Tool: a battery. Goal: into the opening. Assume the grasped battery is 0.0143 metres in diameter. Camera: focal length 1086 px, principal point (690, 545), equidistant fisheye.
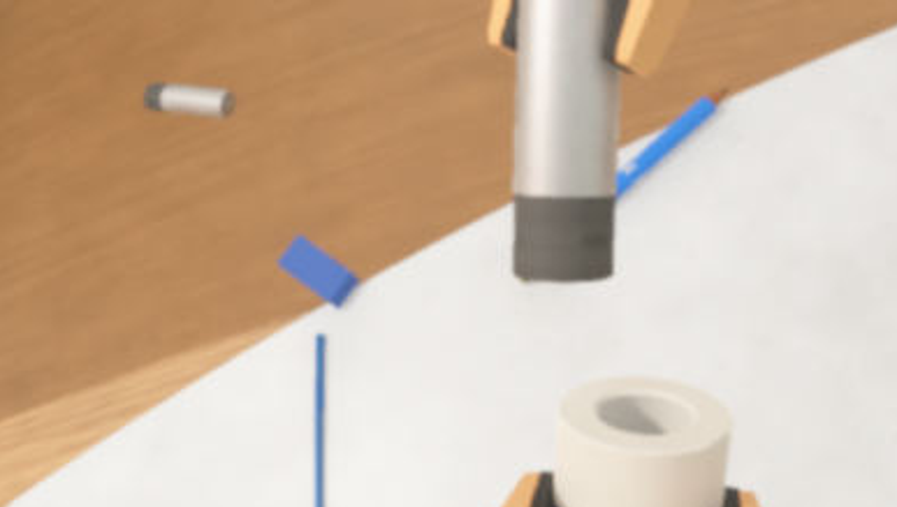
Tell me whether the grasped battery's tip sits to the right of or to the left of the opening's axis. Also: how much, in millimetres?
left, 13.7 mm
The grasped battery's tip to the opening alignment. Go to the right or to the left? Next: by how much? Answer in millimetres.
right, 13.7 mm
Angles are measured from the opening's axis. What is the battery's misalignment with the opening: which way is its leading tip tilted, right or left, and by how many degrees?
Right, 2 degrees
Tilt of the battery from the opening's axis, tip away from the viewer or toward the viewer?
toward
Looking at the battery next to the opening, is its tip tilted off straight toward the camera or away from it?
Its tip is tilted off toward the camera.
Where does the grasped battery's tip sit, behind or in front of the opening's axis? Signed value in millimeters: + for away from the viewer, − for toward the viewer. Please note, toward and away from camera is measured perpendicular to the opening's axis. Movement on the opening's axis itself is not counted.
-8.2
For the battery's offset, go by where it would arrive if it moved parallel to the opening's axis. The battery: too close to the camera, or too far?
Too close
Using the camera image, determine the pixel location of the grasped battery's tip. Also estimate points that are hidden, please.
(563, 276)
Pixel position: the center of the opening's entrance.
(645, 411)
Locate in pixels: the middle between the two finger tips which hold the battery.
(567, 58)
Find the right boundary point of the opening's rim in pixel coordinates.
(693, 414)
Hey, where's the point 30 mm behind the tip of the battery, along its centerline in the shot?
(569, 65)
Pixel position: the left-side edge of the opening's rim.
(597, 408)
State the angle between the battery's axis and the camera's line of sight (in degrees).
82°
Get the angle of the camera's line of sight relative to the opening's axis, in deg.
65°
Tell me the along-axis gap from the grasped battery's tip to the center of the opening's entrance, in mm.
24.2 mm
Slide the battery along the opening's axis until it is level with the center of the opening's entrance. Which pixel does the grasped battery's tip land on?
(555, 429)
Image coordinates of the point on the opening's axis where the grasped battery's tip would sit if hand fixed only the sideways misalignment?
(658, 265)
